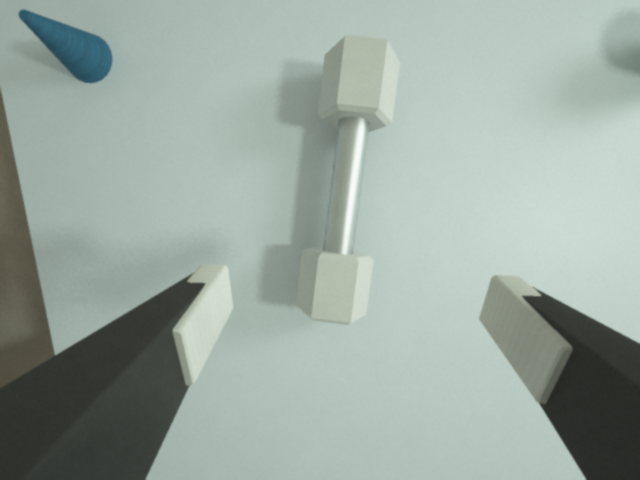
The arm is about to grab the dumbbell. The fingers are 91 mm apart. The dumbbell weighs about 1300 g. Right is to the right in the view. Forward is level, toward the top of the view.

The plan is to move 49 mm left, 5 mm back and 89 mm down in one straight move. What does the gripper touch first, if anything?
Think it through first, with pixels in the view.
Path of the gripper's tip: [355, 293] to [271, 265]
Height above the table: 148 mm to 59 mm
Nothing is in the way.
Answer: Nothing
